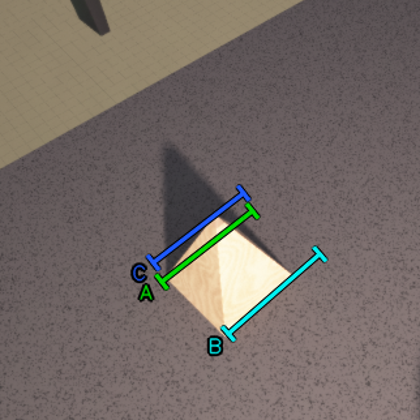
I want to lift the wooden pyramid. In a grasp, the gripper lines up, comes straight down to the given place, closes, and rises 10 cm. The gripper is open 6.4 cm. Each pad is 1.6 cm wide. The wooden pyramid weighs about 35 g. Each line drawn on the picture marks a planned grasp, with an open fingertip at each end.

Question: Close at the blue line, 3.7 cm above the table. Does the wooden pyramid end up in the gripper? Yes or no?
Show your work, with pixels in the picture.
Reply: Open fingertips: [153, 262] and [243, 193]
Way in: clear.
The fingers overlap it by 0.6 cm from their tips.
Width at the pads: 2.1 cm
Once gripped, the pads press on it about 25° from head-on.
Weight: about 35 g
Center of mass: [226, 263], 1.0 cm horizontally from the middle of where it's gripped
The pads can hold that.
Answer: Yes
